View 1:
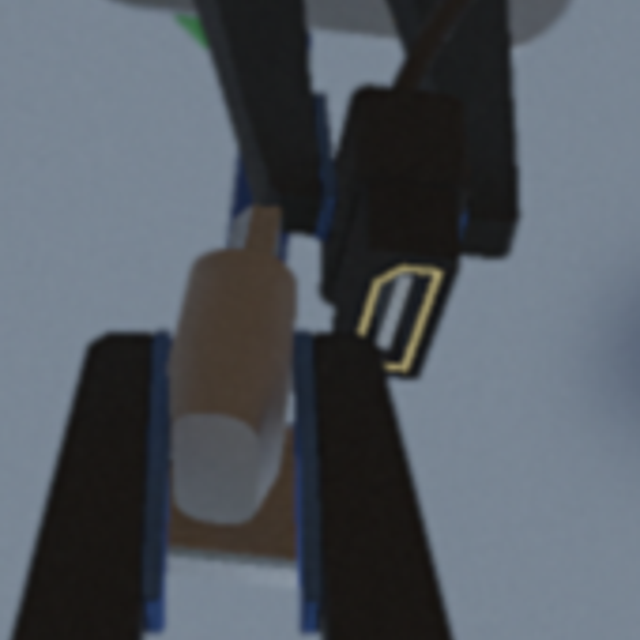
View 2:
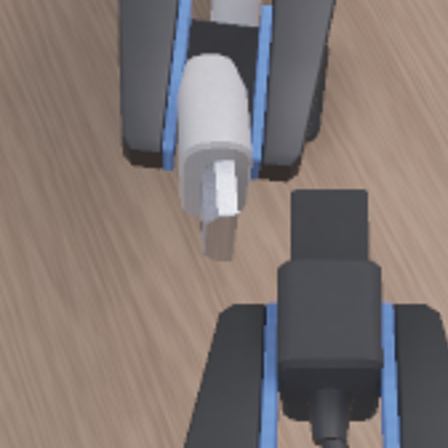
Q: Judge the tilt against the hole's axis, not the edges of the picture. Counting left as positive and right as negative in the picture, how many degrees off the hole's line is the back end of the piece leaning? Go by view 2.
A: 6°
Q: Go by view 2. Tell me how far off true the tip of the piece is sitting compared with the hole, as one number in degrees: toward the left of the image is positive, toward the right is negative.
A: -6°
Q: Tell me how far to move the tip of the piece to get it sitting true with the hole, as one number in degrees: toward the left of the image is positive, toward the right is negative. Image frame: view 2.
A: 6°
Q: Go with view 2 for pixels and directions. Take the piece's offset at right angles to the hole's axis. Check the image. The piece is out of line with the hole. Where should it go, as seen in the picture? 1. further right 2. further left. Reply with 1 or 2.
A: 1
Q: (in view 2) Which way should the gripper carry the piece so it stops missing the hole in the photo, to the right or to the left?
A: It should carry it to the right.
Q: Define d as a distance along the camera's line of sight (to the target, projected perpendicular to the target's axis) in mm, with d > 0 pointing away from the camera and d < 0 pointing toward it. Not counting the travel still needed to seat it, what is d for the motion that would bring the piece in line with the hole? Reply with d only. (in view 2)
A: -9.9
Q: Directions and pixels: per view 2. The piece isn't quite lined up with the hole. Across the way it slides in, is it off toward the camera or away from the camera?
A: away
